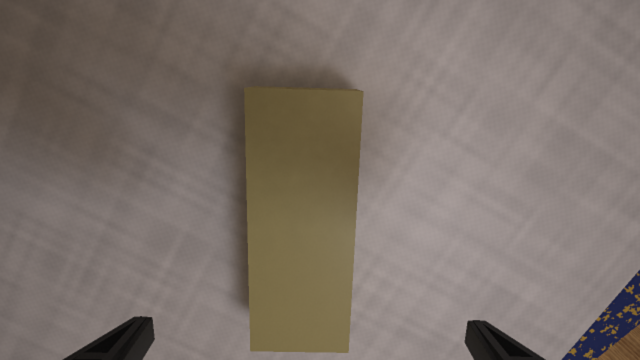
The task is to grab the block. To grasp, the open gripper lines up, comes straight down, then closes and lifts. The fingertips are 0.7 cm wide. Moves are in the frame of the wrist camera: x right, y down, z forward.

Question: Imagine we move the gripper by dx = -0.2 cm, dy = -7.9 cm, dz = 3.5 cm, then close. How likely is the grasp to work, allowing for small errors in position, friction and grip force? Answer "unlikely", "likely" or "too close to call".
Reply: too close to call

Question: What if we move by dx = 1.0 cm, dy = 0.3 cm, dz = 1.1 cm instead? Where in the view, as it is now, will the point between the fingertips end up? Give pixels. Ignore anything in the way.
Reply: [343, 326]

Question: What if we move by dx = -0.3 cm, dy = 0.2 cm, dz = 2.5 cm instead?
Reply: [303, 306]

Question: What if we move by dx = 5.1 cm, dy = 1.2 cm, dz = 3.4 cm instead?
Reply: [449, 324]

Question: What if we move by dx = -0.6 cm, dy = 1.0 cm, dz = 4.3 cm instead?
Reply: [297, 313]
